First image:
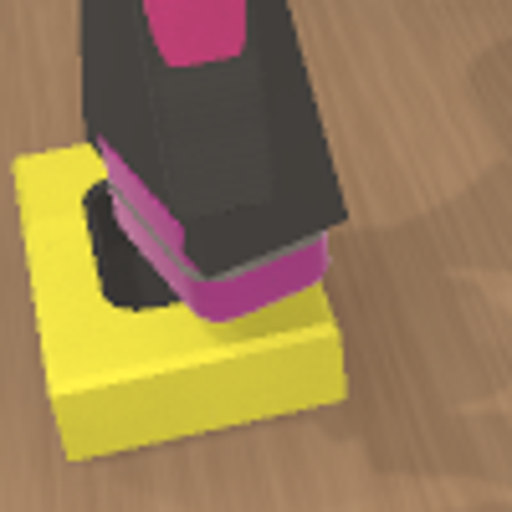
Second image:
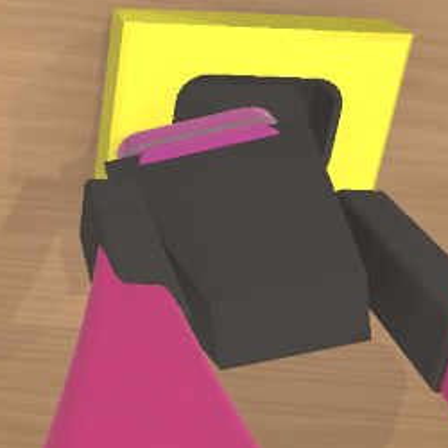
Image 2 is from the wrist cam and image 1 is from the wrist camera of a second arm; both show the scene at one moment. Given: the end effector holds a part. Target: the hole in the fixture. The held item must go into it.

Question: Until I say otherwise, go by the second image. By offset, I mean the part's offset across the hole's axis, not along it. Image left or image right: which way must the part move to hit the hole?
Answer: Image right
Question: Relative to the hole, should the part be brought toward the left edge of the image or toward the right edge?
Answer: It should be brought toward the right edge.
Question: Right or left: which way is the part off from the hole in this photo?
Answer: It's off to the left.
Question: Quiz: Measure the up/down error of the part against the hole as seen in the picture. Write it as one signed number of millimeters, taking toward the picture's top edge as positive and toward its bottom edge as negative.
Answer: -4.1 mm
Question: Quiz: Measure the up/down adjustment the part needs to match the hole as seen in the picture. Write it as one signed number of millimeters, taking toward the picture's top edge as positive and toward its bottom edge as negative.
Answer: +4.1 mm
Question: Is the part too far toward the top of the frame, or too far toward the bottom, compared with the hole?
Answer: Too far toward the bottom
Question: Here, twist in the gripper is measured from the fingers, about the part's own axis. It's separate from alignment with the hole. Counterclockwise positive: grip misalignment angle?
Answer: +17°
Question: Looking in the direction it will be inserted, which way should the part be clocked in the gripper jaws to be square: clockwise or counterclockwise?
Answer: Clockwise
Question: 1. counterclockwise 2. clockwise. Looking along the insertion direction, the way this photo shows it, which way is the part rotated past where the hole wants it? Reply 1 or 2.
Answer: 1
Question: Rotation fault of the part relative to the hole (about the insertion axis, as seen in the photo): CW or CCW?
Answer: CCW
